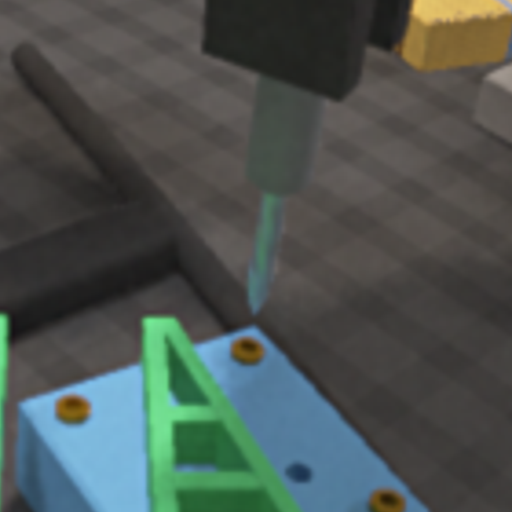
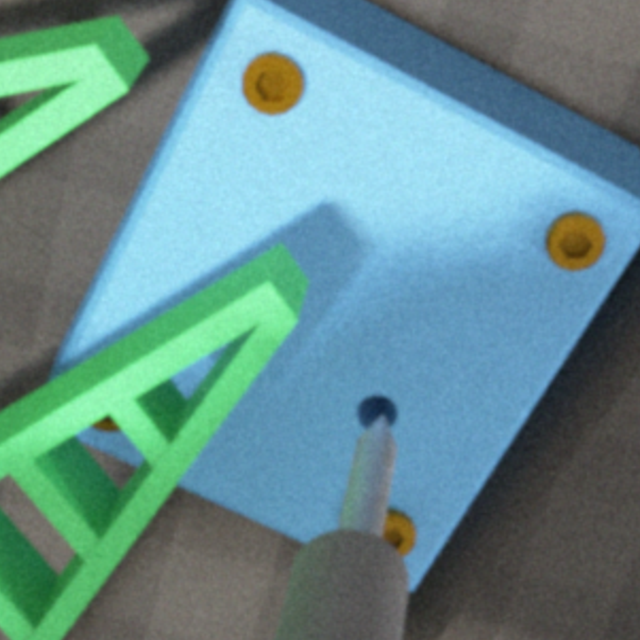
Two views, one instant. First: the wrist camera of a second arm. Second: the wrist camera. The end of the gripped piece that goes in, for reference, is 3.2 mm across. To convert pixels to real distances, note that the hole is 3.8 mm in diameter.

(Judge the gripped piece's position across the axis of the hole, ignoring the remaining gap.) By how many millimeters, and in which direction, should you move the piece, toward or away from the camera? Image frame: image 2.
11 mm away from the camera
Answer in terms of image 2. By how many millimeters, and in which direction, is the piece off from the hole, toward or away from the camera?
11 mm toward the camera
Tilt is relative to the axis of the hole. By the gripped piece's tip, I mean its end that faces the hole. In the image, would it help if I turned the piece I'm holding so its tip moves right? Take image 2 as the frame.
No
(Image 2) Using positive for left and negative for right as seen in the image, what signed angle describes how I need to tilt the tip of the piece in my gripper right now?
5°
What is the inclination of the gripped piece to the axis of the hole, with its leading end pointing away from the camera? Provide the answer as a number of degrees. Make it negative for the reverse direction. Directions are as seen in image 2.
-1
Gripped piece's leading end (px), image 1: (254, 312)
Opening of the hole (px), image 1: (299, 473)
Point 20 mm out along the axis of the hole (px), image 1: (327, 362)
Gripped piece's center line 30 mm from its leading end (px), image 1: (287, 118)
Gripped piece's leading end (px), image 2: (382, 418)
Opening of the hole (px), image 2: (377, 413)
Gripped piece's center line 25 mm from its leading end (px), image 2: (346, 600)
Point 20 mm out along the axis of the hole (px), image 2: (373, 525)
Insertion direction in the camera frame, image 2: [0.01, -0.51, 0.86]
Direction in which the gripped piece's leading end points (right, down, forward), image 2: [0.10, -0.53, 0.84]
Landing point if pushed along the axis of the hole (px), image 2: (384, 303)
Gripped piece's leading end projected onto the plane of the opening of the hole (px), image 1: (231, 436)
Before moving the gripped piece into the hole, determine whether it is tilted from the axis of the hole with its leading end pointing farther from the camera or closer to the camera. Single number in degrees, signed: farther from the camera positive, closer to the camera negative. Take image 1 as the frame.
5
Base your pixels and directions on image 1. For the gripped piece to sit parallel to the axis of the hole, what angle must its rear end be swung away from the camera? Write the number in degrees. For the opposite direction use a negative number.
5
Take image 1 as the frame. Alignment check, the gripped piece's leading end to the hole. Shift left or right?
Right
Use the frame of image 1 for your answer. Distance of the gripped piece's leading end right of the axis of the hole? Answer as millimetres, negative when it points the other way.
-10
